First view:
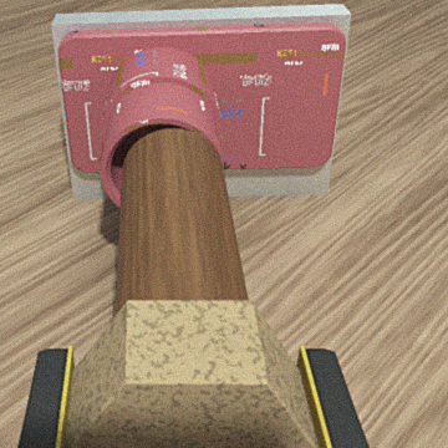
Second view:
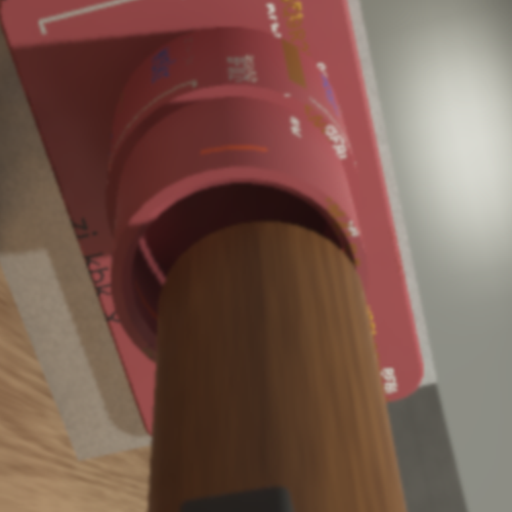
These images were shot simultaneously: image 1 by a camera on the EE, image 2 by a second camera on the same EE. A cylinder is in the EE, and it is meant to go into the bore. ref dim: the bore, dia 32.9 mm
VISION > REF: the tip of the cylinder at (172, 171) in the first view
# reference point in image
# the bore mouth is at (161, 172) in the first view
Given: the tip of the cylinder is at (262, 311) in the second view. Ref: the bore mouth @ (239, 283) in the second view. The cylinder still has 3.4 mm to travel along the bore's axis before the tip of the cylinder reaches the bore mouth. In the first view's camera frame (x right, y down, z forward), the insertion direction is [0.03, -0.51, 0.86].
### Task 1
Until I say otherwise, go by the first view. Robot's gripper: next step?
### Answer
Shift the cylinder 4 mm to the left and 3 mm away from the viewer. Then guide it straight in.
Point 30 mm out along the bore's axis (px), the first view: (161, 231)
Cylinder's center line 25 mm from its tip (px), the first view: (176, 222)
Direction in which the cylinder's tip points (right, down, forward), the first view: [0.00, -0.53, 0.85]
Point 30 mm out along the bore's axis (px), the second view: (248, 401)
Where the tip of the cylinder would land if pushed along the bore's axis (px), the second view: (260, 299)
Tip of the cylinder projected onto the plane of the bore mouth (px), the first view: (172, 165)
